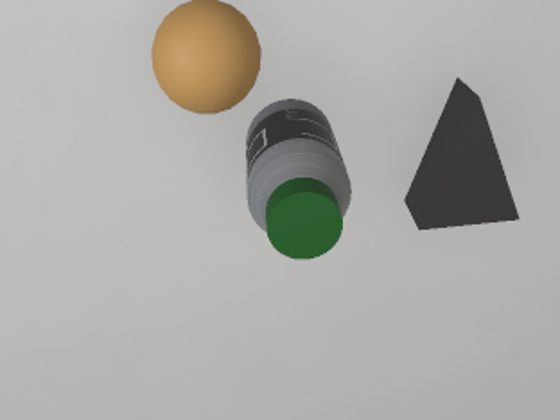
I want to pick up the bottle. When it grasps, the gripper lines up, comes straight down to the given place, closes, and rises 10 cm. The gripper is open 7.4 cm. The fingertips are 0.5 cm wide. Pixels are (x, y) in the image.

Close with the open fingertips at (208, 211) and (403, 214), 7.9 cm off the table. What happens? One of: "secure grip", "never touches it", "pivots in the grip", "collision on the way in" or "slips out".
secure grip
